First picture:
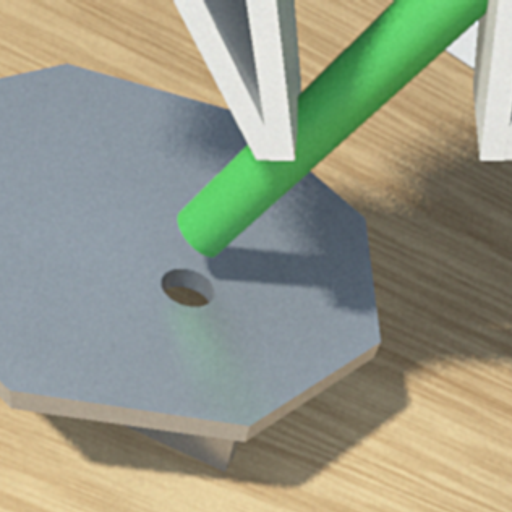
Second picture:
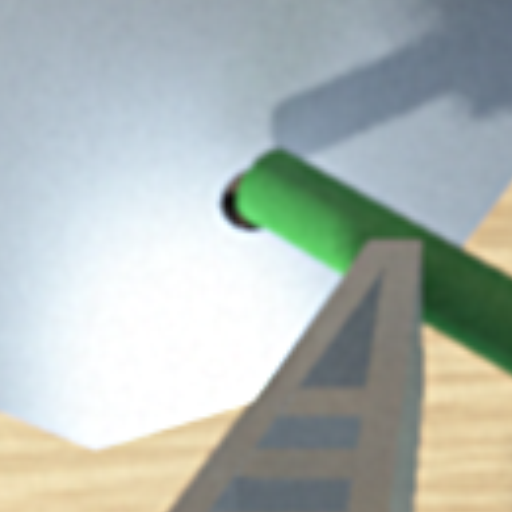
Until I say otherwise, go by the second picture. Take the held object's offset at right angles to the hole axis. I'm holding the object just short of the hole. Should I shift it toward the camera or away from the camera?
I should shift it away from the camera.

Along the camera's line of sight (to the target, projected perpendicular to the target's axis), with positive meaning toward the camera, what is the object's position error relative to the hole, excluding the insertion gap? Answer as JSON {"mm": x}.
{"mm": 4}

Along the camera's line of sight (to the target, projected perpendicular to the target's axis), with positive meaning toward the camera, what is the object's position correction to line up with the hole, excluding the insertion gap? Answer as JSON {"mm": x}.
{"mm": -4}

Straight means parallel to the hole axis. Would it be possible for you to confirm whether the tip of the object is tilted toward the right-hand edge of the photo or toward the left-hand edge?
It is tilted toward the left-hand edge.

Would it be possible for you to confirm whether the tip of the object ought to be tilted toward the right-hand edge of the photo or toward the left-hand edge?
It ought to be tilted toward the right-hand edge.
